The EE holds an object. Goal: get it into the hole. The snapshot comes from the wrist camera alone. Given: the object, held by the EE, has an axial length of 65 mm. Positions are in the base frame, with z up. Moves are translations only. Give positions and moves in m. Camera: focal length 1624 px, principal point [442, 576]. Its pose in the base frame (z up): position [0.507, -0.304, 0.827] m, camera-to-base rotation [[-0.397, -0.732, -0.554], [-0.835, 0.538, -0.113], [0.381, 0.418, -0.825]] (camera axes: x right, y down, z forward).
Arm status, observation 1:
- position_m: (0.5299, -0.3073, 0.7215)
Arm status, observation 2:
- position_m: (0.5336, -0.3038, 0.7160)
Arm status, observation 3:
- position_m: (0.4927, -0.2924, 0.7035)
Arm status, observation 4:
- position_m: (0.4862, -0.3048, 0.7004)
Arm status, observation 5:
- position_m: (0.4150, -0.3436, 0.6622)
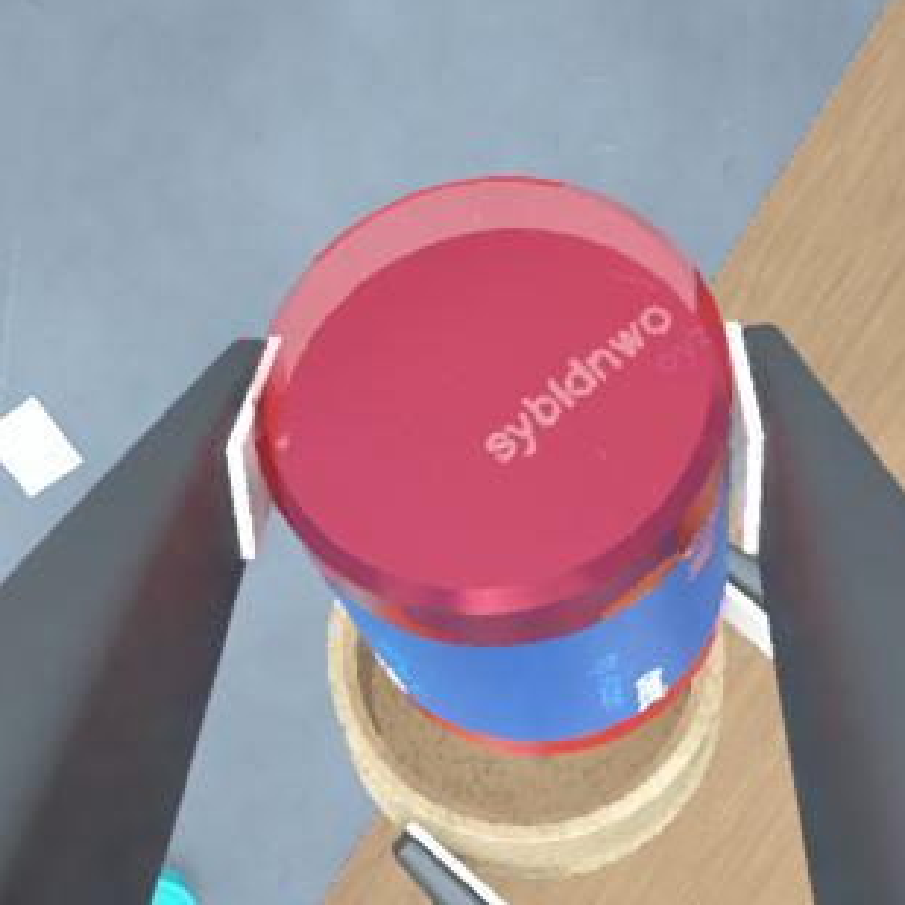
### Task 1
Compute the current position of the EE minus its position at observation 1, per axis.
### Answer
(-0.1149, -0.0363, -0.0593)
